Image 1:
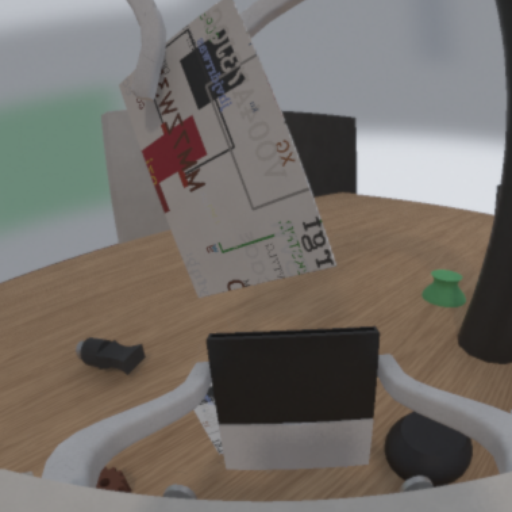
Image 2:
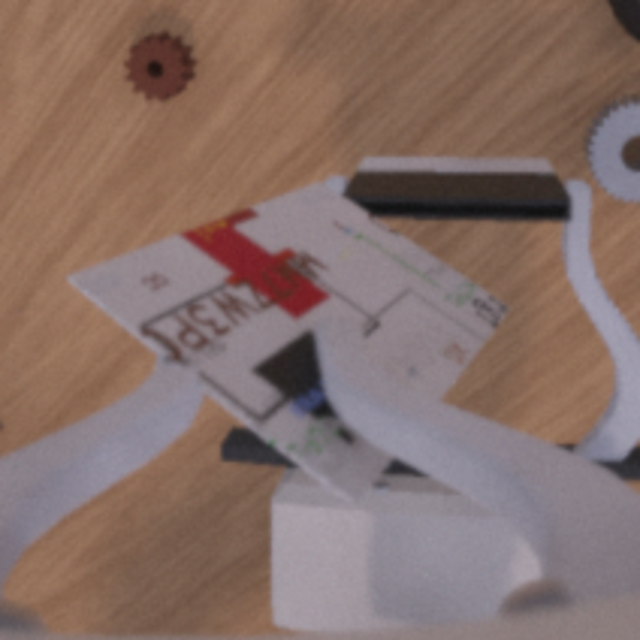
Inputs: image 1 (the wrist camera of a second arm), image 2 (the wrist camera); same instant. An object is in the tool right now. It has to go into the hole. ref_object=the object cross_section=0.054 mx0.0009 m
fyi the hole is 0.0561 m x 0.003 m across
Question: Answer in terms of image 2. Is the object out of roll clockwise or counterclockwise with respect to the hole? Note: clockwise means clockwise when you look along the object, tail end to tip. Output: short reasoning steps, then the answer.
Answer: Across its tip, its midline runs from (323, 185) to (504, 305)
Matched to the hole, that would run from (313, 233) to (520, 255)
So it's rolled about 28° clockwise
=> clockwise
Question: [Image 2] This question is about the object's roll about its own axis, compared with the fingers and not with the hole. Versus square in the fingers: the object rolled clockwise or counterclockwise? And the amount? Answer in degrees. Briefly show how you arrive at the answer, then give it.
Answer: Across its tip, its midline runs from (323, 185) to (504, 305)
Square in the fingers, that would run from (313, 235) to (520, 253)
So it's rolled about 29° clockwise
=> clockwise, 29°
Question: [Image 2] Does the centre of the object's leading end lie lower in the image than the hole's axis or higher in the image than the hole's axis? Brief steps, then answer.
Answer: Tip at (412, 244), hole at (456, 209)
Gap along the axis ≈ 18.4 mm
Pushed straight in, it lands at (416, 224)
Its miss has a component of 17.3 px toward the bottom of the picture
Scale that way ≈ 3.88 px/mm
Offset = 17.3 / 3.88 = 4.5 mm
=> lower
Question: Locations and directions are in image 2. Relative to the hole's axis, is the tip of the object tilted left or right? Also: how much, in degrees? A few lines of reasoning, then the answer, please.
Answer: Tip at (412, 244)
50 mm back along its center line: (315, 310)
If it were straight, that would be at (395, 323)
The difference has a component of 82.3 px left
At about 5.72 px/mm, that's 82.3 / 5.72 = 14.4 mm
Its tail end leans asin(14.4 / 50) = 17° that way, so its tip points right
=> right, 17°
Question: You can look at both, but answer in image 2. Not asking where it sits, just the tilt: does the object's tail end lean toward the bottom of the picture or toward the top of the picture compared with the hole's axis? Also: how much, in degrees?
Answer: 0°
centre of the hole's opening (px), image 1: (292, 332)
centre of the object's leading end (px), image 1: (258, 283)
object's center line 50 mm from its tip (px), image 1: (201, 134)
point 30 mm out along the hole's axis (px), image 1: (288, 243)
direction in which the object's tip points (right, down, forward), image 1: [0.34, 0.90, 0.27]
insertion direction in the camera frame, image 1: [0.06, 0.95, 0.32]
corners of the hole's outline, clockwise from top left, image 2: (345, 201), (567, 205), (566, 217), (345, 213)
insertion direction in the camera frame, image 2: [0.27, -0.24, 0.93]
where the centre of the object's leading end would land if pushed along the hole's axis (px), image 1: (262, 338)
